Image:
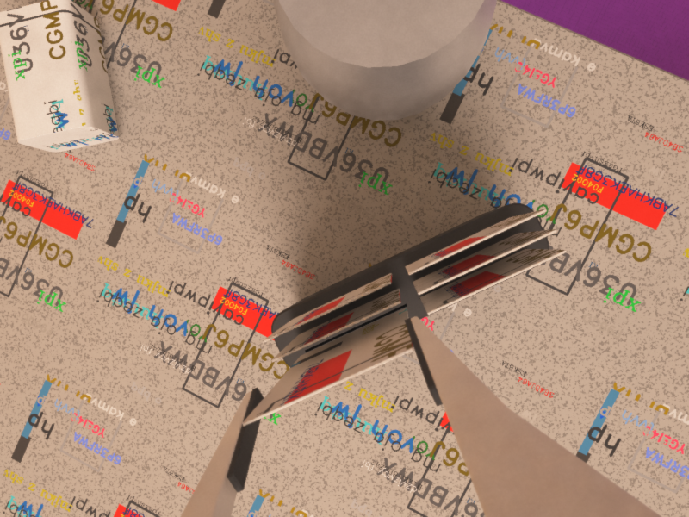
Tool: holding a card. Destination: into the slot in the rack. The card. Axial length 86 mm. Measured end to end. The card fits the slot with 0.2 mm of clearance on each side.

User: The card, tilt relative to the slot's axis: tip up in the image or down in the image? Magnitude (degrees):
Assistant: up, 0.2°
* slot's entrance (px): (355, 328)
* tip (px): (353, 332)
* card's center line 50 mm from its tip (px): (340, 358)
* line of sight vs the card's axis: 11.6°
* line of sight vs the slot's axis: 10.8°
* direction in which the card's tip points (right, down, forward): [0.11, -0.03, 0.99]
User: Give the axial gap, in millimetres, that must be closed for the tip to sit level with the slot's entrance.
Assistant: Can't tell exactly when looking along the axis: probably 0 to 15 mm. A side view would help.
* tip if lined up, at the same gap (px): (353, 332)
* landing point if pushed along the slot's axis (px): (355, 328)
